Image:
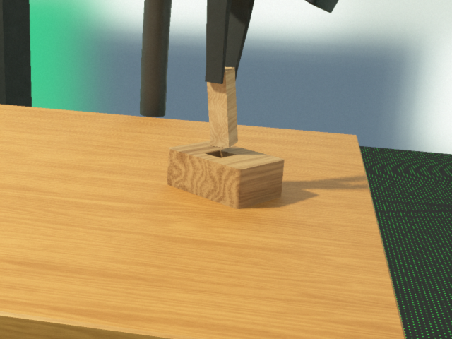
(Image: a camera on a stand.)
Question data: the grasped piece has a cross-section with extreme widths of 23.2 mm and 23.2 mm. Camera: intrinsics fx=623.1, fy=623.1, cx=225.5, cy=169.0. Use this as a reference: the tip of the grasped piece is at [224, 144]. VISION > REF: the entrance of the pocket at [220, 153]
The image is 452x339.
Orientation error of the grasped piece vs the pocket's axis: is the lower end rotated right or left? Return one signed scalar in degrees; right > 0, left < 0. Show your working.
Lower end at [224, 144]
50 mm back along its center line: [222, 101]
If it were straight, that would be at [226, 100]
The difference has a component of 4.6 px left
At about 0.9 px/mm, that's 4.6 / 0.9 = 5.1 mm
Its top leans asin(5.1 / 50) = 6° that way, so its lower end points right
Answer: +6
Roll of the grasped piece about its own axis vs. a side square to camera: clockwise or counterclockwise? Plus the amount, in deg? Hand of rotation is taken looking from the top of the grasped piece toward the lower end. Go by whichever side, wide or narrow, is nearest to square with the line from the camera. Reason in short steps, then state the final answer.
Across its lower end, its midline runs from [215, 142] to [233, 145]
Square to the camera, that would run from [214, 144] to [234, 143]
So it's rolled about 27° clockwise
Answer: 27 degrees clockwise
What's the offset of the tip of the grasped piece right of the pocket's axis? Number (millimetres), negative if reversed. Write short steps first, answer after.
Lower end at [224, 144], pocket at [220, 153]
Gap along the axis ≈ 8.7 mm
Pushed straight in, it lands at [223, 151]
Its miss has a component of 3.6 px right
Scale that way ≈ 0.88 px/mm
Offset = 3.6 / 0.88 = 4.1 mm
Answer: +4.1
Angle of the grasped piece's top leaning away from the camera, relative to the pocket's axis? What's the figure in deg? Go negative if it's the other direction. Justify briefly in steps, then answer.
If it were straight, the grasped piece would be seen about 77° from end-on
It's seen about 71° from end-on
Its top leans 77 - 71 = 6° closer to the camera, so its lower end points farther from the camera
Answer: -6
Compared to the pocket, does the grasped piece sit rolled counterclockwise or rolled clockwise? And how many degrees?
17 degrees counterclockwise
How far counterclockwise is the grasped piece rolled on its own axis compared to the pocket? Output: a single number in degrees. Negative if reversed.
+17
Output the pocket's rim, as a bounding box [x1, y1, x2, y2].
[204, 150, 235, 157]
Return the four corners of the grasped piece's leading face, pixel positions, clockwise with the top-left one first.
[210, 146], [219, 139], [237, 141], [229, 148]
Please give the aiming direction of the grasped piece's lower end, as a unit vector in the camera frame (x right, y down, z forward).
[0.05, 0.93, 0.37]
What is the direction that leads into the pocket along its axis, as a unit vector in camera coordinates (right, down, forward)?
[-0.06, 0.96, 0.26]
